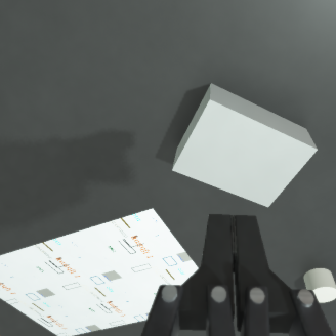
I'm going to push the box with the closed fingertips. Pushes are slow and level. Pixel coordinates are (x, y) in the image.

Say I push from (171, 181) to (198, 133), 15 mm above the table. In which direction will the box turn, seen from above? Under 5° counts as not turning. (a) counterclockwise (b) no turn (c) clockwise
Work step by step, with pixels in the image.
In the image, it goes mostly up.
The center of mass is at (241, 148).
The push's line passes left of the center of mass.
Pushing up, left of the center of mass, turns it clockwise.
Answer: c
